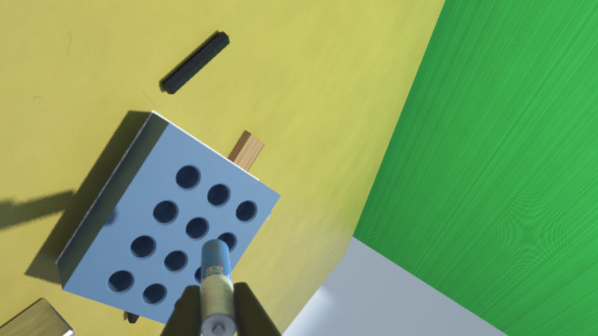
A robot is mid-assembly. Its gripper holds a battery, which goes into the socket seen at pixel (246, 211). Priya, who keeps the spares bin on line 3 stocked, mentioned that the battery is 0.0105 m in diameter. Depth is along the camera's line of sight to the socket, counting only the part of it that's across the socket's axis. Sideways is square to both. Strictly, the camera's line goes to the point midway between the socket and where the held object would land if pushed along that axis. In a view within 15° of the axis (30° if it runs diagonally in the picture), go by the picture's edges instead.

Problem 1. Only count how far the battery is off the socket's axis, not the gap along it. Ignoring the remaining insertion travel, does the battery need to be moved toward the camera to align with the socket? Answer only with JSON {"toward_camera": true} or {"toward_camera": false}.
{"toward_camera": false}
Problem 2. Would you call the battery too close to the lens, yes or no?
Yes
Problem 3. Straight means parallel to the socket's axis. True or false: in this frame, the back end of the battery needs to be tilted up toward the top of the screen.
True
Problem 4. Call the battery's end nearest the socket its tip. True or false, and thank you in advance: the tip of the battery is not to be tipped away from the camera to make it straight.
True
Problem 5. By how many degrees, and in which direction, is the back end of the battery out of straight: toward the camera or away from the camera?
15°, toward the camera
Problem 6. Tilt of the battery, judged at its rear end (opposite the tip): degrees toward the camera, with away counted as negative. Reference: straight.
15°
